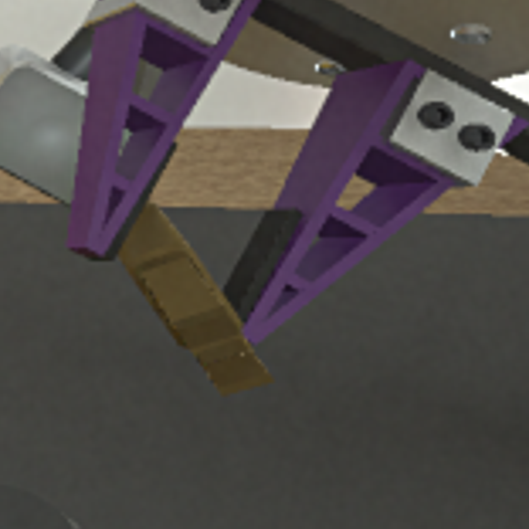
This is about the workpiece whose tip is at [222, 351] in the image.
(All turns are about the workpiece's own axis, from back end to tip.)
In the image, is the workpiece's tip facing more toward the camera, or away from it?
Toward

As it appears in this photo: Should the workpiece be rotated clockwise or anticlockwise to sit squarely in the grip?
Anticlockwise

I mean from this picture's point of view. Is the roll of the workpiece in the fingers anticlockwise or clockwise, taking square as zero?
Clockwise

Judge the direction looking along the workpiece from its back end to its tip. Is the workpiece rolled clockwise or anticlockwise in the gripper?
Anticlockwise
